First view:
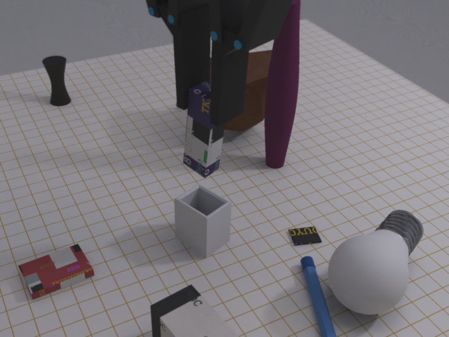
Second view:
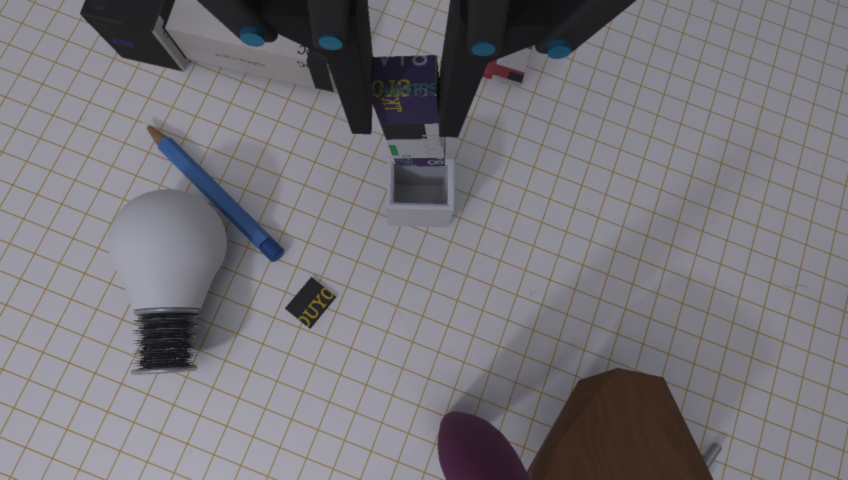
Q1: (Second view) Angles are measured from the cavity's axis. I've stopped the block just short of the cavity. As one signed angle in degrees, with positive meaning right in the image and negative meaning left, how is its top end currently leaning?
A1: -7.5°
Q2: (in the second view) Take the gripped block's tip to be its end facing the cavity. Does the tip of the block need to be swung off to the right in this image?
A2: No.
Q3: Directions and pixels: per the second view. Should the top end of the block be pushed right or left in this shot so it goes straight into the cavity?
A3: Right.
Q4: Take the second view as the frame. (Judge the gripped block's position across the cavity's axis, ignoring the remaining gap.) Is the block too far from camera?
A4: Yes
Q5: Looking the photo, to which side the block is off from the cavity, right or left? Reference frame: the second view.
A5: Left
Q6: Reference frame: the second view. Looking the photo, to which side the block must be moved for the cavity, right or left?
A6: Right
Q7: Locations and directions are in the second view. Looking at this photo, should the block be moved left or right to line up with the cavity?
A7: It should be moved right.
